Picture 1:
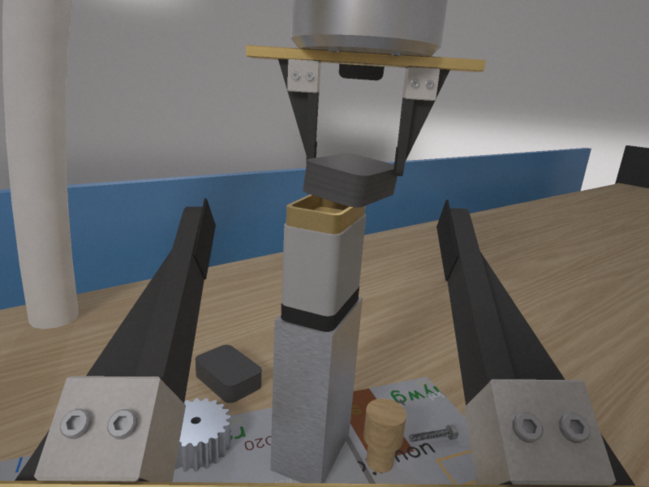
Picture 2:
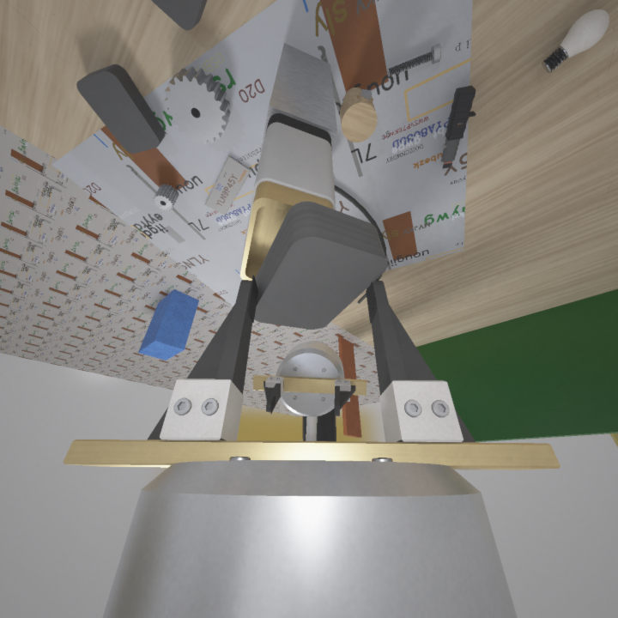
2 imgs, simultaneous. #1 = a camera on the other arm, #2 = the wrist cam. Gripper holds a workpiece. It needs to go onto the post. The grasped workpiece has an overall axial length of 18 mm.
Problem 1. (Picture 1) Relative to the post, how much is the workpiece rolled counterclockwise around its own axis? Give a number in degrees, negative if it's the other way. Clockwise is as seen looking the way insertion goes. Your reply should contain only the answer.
-8
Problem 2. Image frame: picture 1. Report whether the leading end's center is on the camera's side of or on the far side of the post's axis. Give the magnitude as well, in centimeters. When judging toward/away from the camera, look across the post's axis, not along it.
Far side, 0.12 cm
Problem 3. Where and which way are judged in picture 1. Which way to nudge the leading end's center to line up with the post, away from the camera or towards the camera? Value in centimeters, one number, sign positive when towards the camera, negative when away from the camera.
0.12
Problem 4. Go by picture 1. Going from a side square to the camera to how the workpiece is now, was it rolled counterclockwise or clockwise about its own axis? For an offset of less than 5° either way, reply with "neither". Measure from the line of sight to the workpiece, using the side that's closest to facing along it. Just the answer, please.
Clockwise
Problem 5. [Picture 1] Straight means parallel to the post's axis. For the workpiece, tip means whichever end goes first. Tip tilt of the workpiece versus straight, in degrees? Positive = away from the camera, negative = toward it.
+2°
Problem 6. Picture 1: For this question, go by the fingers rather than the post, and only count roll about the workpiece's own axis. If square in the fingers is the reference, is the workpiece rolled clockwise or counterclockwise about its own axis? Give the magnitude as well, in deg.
Clockwise, 26°
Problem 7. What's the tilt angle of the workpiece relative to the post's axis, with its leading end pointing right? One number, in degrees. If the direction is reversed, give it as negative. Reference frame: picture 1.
-6
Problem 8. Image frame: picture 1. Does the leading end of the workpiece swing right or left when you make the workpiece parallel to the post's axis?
Right
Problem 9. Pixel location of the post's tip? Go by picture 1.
(328,201)
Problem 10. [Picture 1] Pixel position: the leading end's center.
(350,192)
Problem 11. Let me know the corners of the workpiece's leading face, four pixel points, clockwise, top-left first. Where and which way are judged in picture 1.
(297,190), (344,178), (396,193), (357,209)
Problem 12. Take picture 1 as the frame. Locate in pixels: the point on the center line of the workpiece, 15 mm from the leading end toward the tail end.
(354,168)
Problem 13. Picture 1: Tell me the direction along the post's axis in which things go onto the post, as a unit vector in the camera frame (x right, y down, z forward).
[-0.06, 0.94, 0.33]
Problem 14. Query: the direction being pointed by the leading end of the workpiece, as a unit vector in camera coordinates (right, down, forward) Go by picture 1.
[-0.16, 0.92, 0.36]
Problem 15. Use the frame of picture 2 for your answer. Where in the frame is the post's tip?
(282,253)
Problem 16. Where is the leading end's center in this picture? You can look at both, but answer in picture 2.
(309,262)
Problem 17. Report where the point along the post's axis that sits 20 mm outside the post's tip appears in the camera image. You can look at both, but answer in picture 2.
(279,286)
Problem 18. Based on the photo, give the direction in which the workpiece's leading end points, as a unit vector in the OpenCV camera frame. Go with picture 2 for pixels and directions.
[-0.09, -0.84, 0.54]
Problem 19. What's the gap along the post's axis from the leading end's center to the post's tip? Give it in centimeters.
0.67 cm
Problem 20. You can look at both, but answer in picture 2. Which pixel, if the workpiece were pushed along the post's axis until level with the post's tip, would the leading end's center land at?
(309,251)
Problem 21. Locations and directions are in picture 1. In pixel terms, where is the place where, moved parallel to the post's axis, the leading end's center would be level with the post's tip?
(349,202)
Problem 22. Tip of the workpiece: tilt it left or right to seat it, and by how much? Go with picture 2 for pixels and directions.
Right by 6°
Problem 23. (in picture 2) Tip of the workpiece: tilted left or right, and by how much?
Left by 6°
